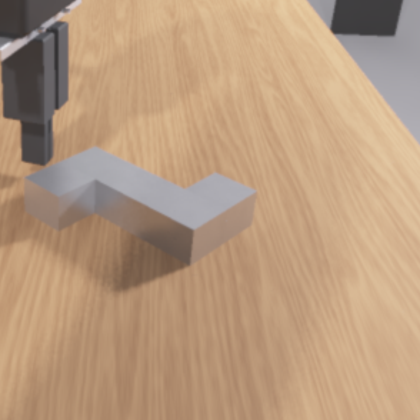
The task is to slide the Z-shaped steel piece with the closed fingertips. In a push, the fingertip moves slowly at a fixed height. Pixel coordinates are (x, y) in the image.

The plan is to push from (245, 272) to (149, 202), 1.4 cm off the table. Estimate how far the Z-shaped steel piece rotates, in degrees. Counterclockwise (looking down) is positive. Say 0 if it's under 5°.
0
